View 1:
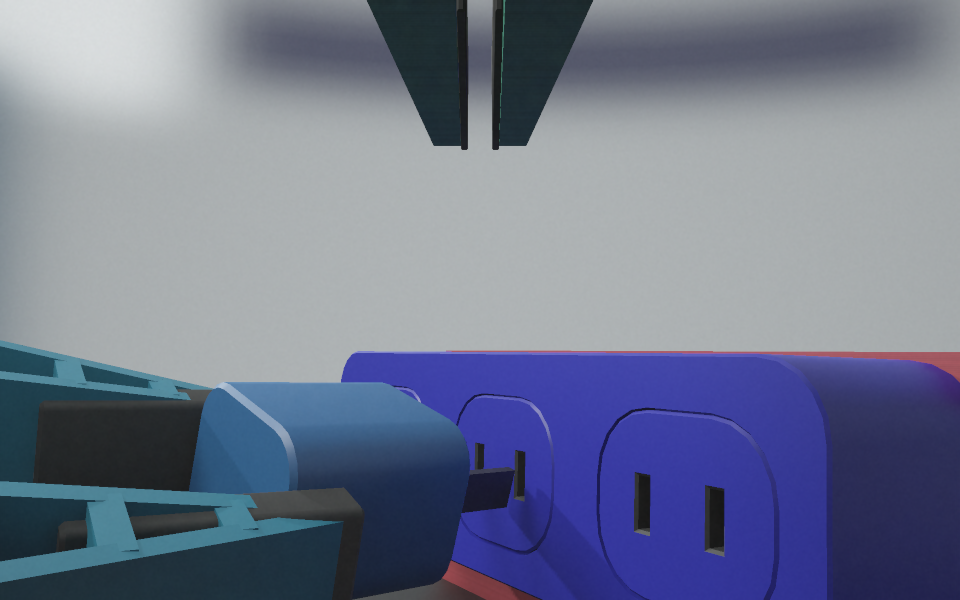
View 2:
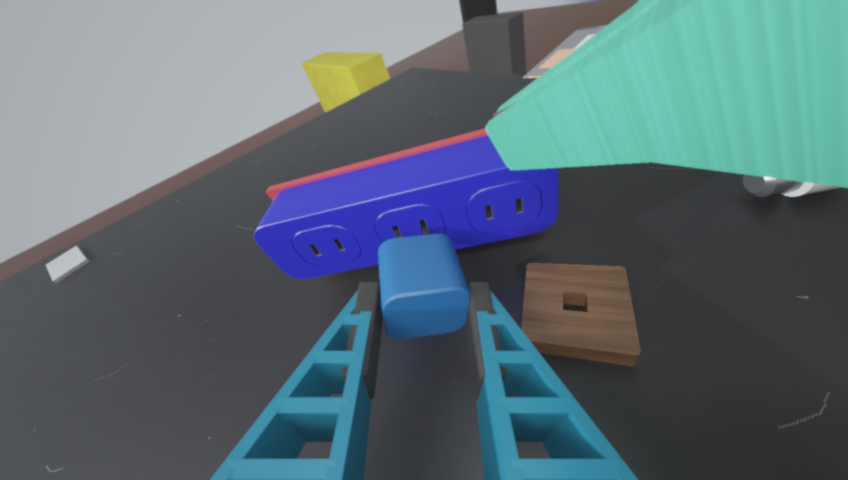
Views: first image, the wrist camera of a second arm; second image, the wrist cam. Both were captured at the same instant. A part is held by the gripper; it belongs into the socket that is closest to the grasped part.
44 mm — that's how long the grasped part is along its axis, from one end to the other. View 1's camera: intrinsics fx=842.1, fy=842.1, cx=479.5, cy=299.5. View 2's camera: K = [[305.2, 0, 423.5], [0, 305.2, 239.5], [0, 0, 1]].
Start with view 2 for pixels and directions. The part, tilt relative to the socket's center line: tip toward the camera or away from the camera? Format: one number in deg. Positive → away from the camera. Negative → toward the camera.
3
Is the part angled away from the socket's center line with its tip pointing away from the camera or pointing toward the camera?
Away
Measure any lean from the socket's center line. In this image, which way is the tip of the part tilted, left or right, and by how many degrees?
Left, 9 degrees
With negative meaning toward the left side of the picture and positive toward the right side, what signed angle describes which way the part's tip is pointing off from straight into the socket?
-9°
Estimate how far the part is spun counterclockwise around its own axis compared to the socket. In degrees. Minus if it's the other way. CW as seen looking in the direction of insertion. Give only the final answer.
-16
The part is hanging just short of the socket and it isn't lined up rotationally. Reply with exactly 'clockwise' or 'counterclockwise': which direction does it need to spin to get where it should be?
counterclockwise
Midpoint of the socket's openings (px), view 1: x=498, y=470
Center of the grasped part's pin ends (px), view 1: x=484, y=471
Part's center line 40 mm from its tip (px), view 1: x=262, y=490
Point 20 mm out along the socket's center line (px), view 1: x=390, y=475
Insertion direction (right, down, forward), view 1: [0.86, 0.06, 0.51]
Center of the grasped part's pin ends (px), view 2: x=410, y=233
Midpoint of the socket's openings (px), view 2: x=410, y=229
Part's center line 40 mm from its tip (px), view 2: x=425, y=306
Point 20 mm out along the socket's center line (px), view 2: x=408, y=262
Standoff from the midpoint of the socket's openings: 2.9 mm
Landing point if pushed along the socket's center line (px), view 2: x=411, y=229
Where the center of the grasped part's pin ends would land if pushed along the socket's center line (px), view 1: x=499, y=470
